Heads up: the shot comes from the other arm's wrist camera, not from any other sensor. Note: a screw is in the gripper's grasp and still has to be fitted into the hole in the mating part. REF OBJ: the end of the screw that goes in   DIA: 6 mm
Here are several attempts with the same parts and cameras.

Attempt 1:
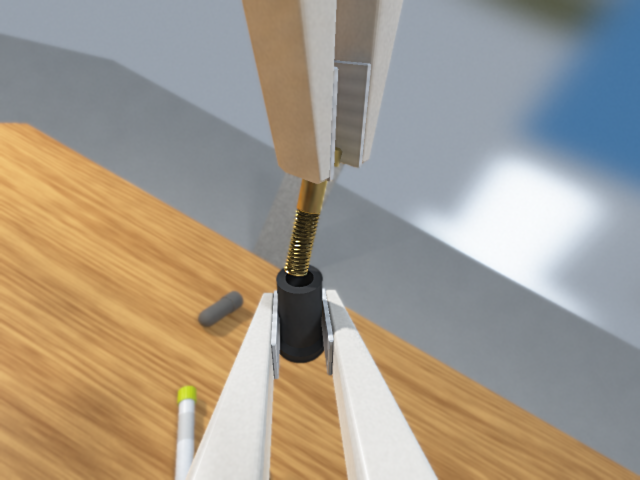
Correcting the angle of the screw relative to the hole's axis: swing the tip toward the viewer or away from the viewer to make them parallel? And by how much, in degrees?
16 degrees away

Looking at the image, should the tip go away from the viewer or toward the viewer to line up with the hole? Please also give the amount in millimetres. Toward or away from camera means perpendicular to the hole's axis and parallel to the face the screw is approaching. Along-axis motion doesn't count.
1.0 mm toward

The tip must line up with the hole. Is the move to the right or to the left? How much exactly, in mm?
0.9 mm right
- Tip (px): (295, 271)
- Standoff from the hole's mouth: 1.1 mm

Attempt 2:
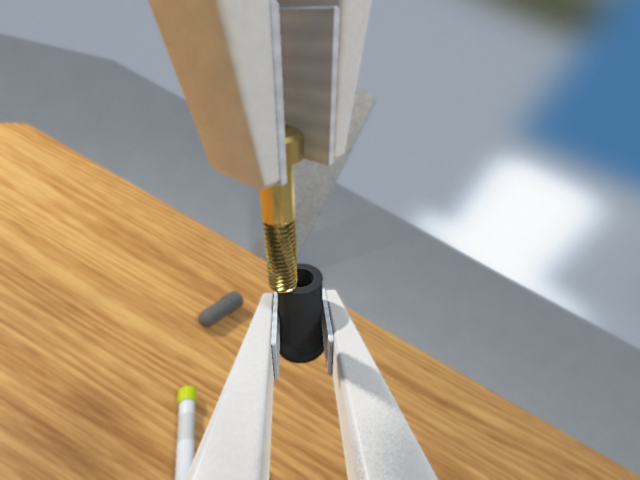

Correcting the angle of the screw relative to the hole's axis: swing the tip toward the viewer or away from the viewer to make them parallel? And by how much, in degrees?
0 degrees

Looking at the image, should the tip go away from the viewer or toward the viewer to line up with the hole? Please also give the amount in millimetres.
10.1 mm away

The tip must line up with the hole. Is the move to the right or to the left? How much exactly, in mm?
3.7 mm right
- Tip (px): (283, 283)
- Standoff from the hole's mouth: 7.1 mm

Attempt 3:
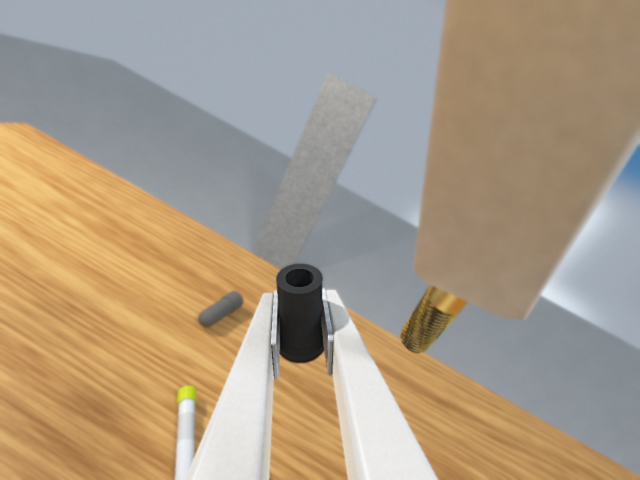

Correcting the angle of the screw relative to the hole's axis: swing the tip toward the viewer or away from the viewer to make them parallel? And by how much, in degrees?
14 degrees toward

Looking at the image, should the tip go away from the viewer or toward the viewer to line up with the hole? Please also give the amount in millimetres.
16.2 mm away

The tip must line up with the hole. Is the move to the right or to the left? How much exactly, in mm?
26.0 mm left
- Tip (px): (414, 339)
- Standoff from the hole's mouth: 1.7 mm

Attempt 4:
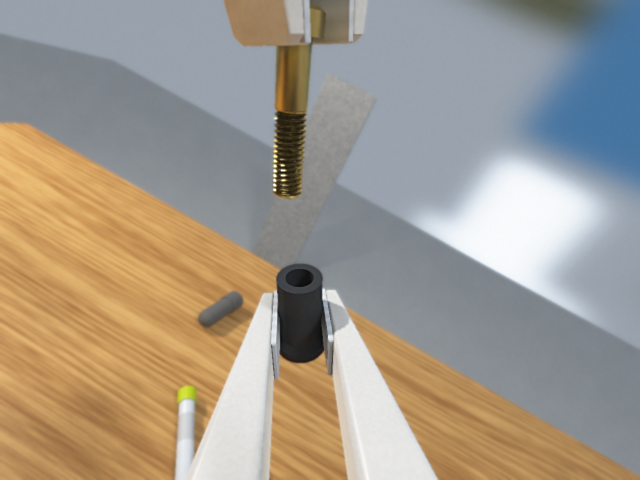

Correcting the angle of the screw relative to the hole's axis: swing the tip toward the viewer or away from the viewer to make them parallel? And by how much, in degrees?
4 degrees away

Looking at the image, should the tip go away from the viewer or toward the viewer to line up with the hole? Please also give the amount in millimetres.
0.8 mm away

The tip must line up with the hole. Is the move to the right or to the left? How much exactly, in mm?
2.1 mm right
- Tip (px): (286, 193)
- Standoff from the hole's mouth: 23.0 mm
